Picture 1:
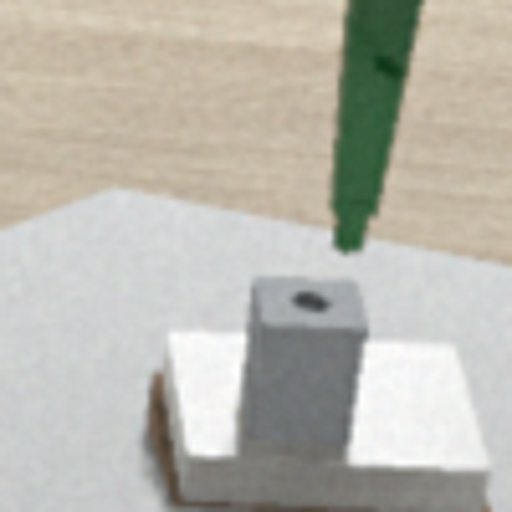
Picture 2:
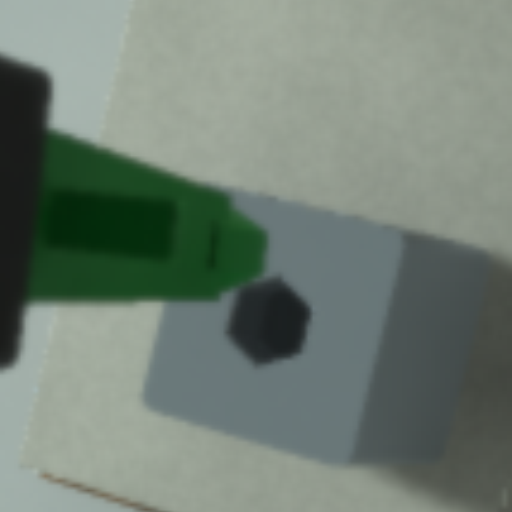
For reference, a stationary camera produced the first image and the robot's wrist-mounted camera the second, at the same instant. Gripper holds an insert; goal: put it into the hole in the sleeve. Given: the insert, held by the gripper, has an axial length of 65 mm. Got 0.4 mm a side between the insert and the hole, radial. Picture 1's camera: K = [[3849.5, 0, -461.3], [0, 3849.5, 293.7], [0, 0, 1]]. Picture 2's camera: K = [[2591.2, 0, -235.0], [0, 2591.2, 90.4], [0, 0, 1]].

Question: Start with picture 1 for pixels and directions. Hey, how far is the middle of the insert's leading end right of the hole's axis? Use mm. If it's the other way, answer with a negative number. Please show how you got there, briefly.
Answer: Tip at [347, 247], hole at [310, 301]
Gap along the axis ≈ 10.5 mm
Pushed straight in, it lands at [339, 303]
Its miss has a component of 28.8 px right
Scale that way ≈ 6.25 px/mm
Offset = 28.8 / 6.25 = 4.6 mm
=> 4.6

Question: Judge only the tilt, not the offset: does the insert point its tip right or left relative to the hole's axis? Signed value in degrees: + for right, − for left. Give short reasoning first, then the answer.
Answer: Tip at [347, 247]
30 mm back along its center line: [372, 81]
If it were straight, that would be at [372, 81]
The difference has a component of 0.0 px left
At about 6.46 px/mm, that's 0.0 / 6.46 = 0.0 mm
Its tail end leans asin(0.0 / 30) = 0° that way
=> 0

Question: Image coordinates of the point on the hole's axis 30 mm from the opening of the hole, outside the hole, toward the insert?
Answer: [334, 138]

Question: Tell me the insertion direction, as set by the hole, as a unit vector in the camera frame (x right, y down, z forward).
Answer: [-0.03, 0.87, 0.49]

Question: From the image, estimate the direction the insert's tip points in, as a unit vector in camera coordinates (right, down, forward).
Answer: [-0.03, 0.87, 0.49]

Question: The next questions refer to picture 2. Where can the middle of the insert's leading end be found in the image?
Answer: [233, 250]

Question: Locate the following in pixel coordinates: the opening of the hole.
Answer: [269, 321]

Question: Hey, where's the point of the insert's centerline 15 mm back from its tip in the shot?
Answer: [147, 236]

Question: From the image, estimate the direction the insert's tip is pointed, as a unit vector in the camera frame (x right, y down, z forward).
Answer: [0.52, 0.11, 0.85]

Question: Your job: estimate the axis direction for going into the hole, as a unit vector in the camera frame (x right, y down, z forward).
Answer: [0.52, 0.11, 0.85]

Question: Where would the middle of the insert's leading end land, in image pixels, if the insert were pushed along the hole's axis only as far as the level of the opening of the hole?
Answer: [287, 259]

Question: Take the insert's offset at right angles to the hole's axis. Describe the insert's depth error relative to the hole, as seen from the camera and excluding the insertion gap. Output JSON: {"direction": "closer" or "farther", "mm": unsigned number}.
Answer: {"direction": "closer", "mm": 0.7}

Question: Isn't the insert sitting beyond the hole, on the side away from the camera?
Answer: No
